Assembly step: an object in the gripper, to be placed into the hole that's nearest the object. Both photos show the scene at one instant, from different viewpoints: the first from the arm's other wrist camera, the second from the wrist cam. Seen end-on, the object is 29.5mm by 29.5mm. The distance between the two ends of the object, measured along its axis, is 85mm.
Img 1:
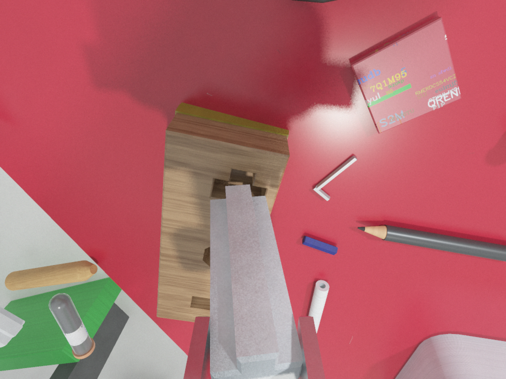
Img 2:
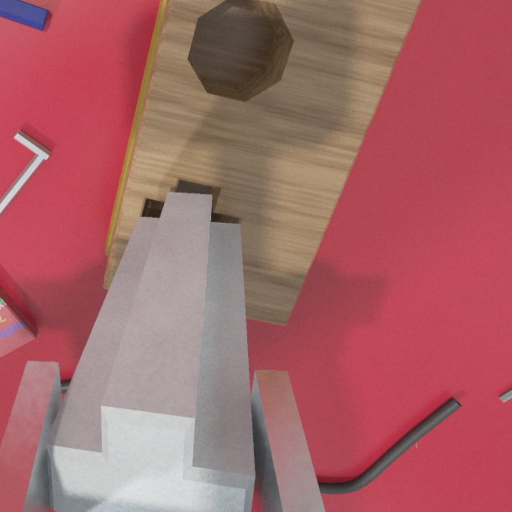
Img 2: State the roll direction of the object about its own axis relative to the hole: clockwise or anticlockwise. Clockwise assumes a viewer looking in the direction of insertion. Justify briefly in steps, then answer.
Across its tip, its midline runs from (143, 234) to (234, 241)
Matched to the hole, that would run from (144, 225) to (232, 250)
So it's rolled about 12° anticlockwise
Answer: Anticlockwise

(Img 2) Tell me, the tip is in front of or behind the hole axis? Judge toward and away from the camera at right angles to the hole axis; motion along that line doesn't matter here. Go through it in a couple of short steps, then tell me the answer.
Img 2: tip at (188, 238), hole at (187, 227)
Img 1: tip at (238, 205), hole at (238, 193)
Let g be the gap along the axis, d the offset away from img 2's camera, and s the offset to the right in img 2
s ≈ -0.3 mm
In img 2 it looks 3.1 mm out along the axis: 0.46 g + 0.89 d = 3.1
In img 1 it looks 6.4 mm out along the axis: 0.6 g - 0.77 d + 0.22 s = 6.4
Solving: g = 9.2 mm, d = -1.3 mm
Answer: In front

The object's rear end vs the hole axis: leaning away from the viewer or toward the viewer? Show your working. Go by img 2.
Tip at (188, 238)
50 mm back along its center line: (170, 343)
If it were straight, that would be at (204, 354)
The difference has a component of 12.9 px toward the viewer
At about 3.88 px/mm, that's 12.9 / 3.88 = 3.3 mm
Its rear end leans asin(3.3 / 50) = 4° that way, so its tip points away from the viewer
Answer: Toward

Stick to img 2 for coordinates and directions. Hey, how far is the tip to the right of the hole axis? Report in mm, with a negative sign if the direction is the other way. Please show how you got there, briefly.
Tip at (188, 238), hole at (187, 227)
Gap along the axis ≈ 9.1 mm
Pushed straight in, it lands at (186, 224)
Its miss has a component of 0.9 px to the left
Scale that way ≈ 3.18 px/mm
Offset = 0.9 / 3.18 = 0.3 mm
Answer: -0.3
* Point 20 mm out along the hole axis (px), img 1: (235, 216)
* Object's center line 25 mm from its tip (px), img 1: (242, 239)
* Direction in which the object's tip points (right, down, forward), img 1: [-0.12, -0.61, 0.79]
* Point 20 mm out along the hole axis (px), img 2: (192, 260)
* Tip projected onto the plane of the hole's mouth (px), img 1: (239, 195)
